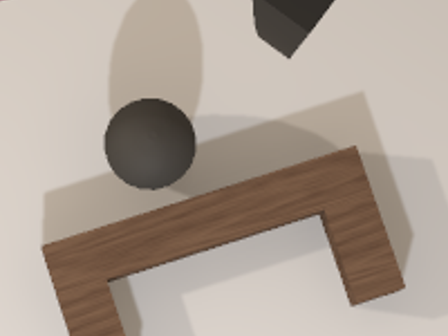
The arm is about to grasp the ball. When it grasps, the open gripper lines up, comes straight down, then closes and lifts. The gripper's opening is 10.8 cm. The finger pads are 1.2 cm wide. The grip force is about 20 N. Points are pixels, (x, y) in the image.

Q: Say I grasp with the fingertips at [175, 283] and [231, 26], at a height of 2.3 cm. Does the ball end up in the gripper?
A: No
